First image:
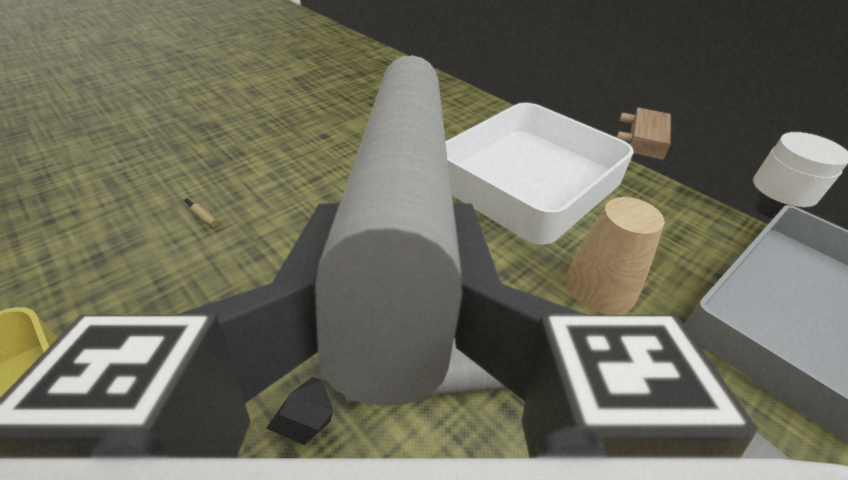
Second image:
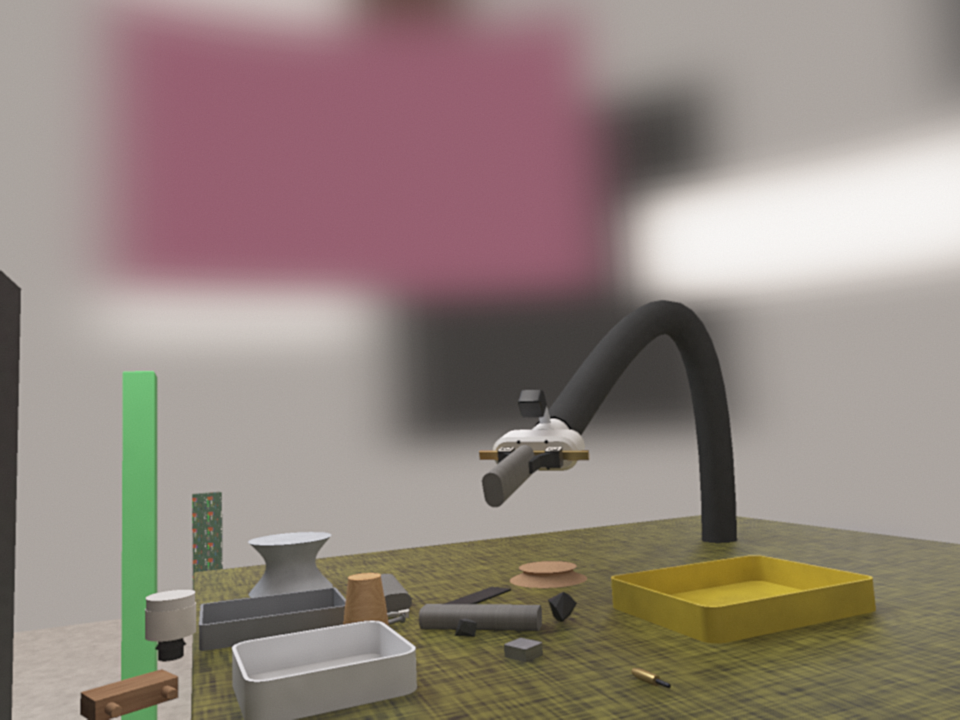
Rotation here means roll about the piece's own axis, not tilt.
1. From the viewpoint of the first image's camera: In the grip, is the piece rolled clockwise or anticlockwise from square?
clockwise
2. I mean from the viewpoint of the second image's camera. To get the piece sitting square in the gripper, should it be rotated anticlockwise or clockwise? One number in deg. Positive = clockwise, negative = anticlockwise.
5.4
